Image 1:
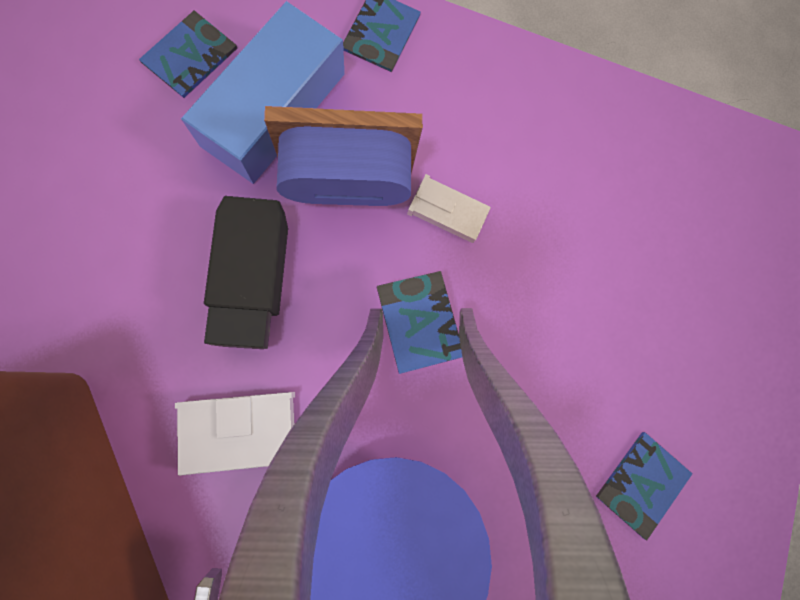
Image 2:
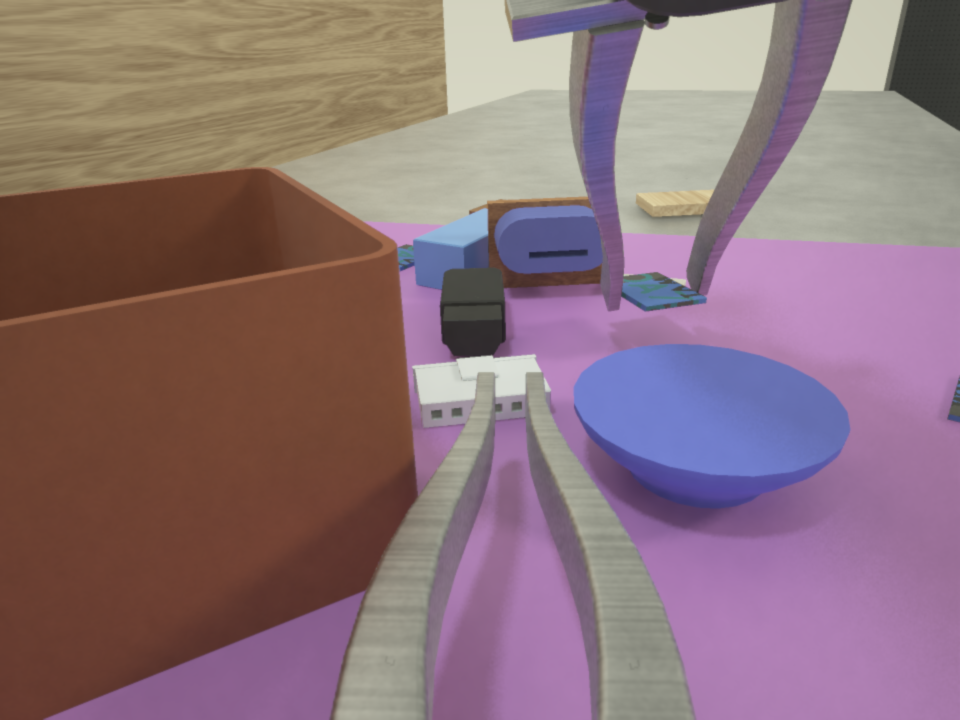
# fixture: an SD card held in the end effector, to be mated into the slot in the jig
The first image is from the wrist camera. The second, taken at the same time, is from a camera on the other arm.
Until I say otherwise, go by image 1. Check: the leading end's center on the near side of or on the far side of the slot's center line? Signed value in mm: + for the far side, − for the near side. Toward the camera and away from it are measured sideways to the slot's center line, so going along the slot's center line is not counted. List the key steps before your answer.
Image 1: leading end at (408, 278), slot at (348, 197)
Image 2: leading end at (629, 277), slot at (558, 254)
Let g be the gap along the axis, d the offset away from image 1's camera, and s the offset to the right in image 1
s ≈ 22.0 mm
In image 1 it looks 27.7 mm out along the axis: 0.93 g + 0.37 d - 0.02 s = 27.7
In image 2 it looks 21.2 mm out along the axis: 0.34 g + 0.84 d + 0.43 s = 21.2
Solving: g = 29.4 mm, d = 2.1 mm
So: 2.1

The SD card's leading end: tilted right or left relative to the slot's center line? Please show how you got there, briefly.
Leading end at (408, 278)
30 mm back along its center line: (430, 359)
If it were straight, that would be at (408, 362)
The difference has a component of 21.8 px right
At about 2.85 px/mm, that's 21.8 / 2.85 = 7.6 mm
Its tail end leans asin(7.6 / 30) = 15° that way, so its leading end points left
So: left

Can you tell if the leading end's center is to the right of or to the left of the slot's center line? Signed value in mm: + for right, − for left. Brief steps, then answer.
Leading end at (408, 278), slot at (348, 197)
Gap along the axis ≈ 29.7 mm
Pushed straight in, it lands at (408, 200)
Its miss has a component of 59.9 px right
Scale that way ≈ 2.72 px/mm
Offset = 59.9 / 2.72 = 22.0 mm
So: 22.0

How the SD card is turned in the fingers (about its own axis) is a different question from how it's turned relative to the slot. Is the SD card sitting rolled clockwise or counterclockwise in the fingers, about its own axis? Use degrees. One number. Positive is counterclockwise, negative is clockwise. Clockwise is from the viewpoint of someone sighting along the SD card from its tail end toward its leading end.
-8
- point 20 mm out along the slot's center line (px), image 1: (347, 250)
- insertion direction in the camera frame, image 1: [0.00, -0.99, 0.17]
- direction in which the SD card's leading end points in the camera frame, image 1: [-0.25, -0.95, 0.16]
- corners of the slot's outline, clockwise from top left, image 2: (528, 252), (588, 249), (587, 256), (528, 258)
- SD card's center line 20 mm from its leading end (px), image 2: (657, 293)
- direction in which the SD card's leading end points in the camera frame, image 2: [-0.32, -0.39, 0.86]
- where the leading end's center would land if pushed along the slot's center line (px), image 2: (610, 254)

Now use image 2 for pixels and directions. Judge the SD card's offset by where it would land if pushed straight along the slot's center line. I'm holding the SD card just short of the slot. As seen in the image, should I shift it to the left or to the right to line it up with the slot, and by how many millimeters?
To the left, 22.1 mm

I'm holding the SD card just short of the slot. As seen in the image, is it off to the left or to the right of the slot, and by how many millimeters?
To the right, 22.1 mm
